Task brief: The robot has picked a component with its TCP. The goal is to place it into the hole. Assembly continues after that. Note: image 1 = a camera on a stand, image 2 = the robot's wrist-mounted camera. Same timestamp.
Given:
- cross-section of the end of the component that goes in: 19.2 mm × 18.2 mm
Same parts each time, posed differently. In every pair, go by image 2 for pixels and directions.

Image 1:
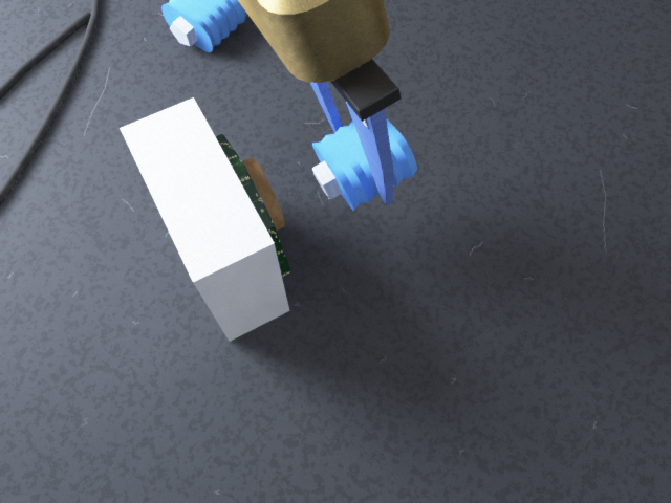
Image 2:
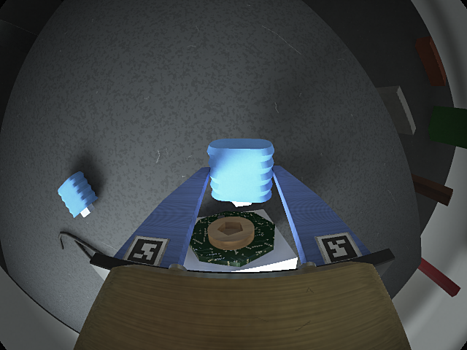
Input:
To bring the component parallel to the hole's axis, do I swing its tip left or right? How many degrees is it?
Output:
Right, 1.3 degrees
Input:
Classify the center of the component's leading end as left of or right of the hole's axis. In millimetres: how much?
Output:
Right, 11 mm
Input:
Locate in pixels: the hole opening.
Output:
(230, 227)
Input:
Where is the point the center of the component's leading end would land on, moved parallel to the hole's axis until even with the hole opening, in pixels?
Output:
(243, 227)

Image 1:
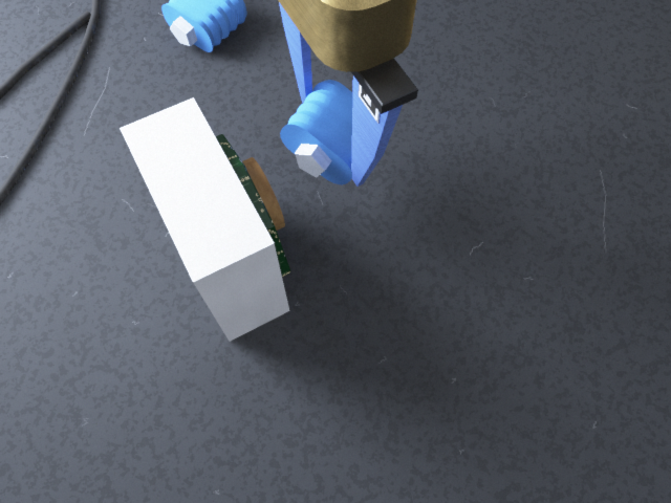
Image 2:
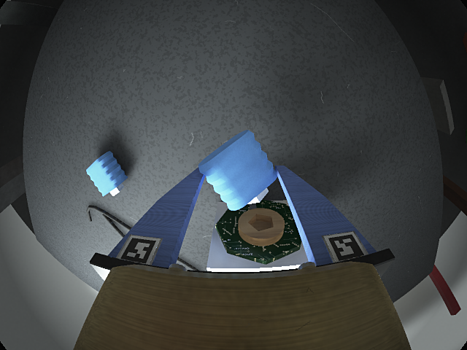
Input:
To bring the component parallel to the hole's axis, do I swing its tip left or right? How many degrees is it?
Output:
Left, 32.3 degrees
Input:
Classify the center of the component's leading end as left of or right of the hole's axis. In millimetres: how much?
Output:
Left, 4 mm
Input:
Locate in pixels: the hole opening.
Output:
(261, 222)
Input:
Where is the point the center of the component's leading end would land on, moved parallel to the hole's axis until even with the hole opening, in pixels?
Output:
(256, 222)

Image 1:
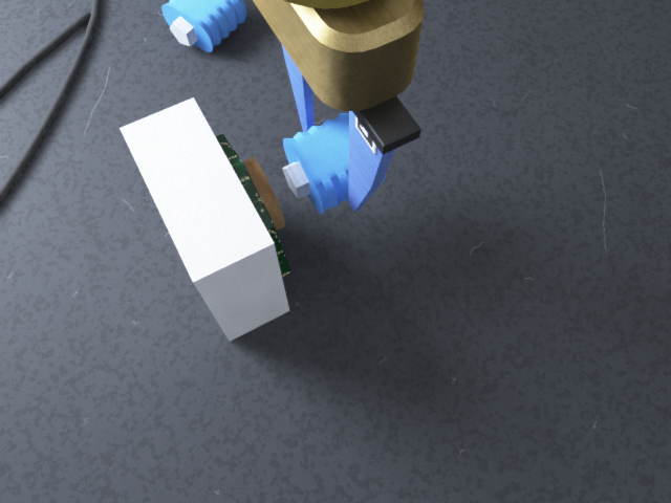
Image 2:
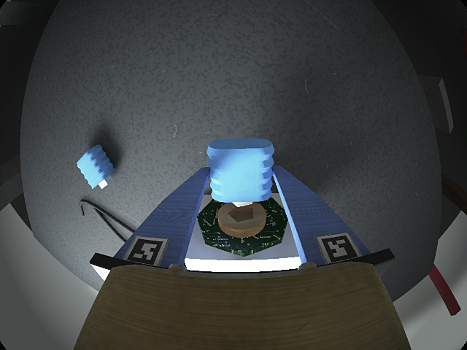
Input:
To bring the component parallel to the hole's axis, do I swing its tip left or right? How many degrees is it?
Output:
0.0 degrees
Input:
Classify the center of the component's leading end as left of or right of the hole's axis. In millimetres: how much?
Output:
0 mm
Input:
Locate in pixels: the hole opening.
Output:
(241, 213)
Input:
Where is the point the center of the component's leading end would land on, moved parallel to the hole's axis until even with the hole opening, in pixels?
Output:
(241, 213)

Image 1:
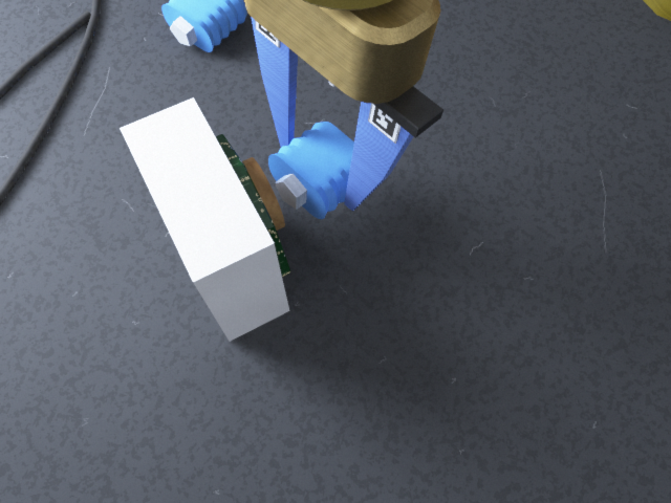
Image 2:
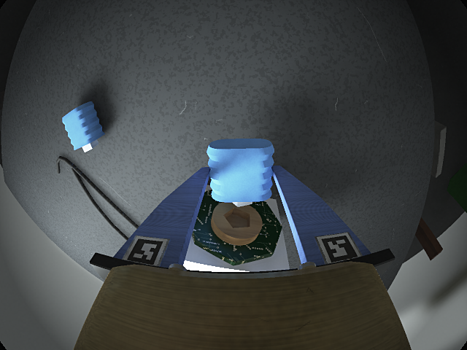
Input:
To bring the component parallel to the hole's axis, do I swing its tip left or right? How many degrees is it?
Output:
Left, 17.0 degrees
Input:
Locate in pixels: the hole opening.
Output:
(238, 218)
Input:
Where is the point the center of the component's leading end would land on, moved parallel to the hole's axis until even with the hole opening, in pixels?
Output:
(238, 208)

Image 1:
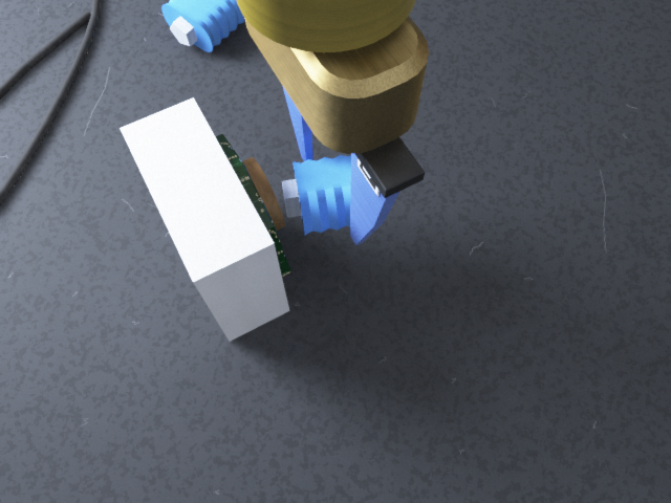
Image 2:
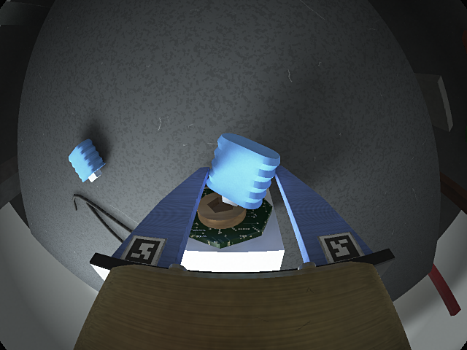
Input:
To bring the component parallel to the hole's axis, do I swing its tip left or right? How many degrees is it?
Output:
Right, 18.9 degrees
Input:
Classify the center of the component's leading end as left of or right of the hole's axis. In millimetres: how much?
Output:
Right, 8 mm
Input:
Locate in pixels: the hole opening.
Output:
(221, 204)
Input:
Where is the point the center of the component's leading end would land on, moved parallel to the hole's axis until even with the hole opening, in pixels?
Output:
(231, 204)

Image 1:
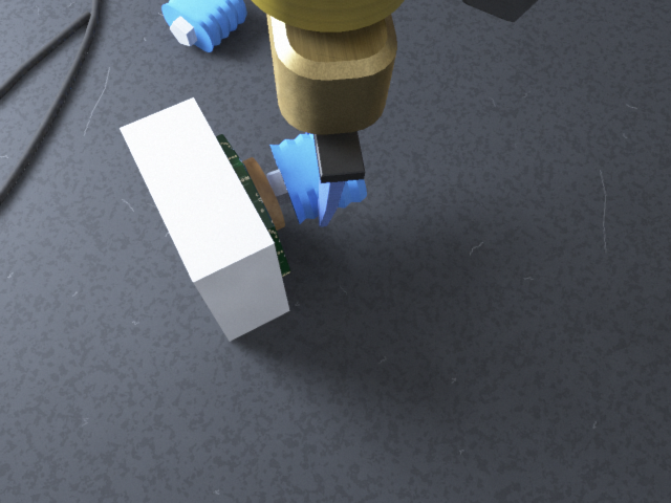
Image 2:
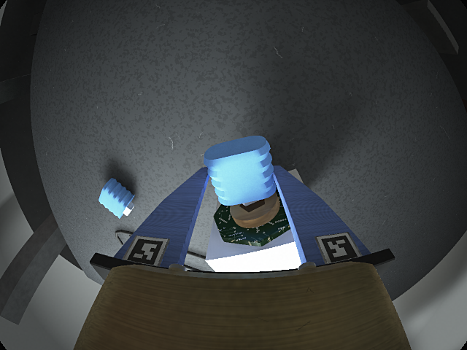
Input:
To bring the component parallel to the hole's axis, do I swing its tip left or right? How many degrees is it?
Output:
Right, 7.2 degrees
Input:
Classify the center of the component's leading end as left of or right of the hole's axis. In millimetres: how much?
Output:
Left, 2 mm
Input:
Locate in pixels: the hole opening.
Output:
(252, 202)
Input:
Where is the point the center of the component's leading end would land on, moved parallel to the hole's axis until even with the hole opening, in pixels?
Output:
(249, 200)
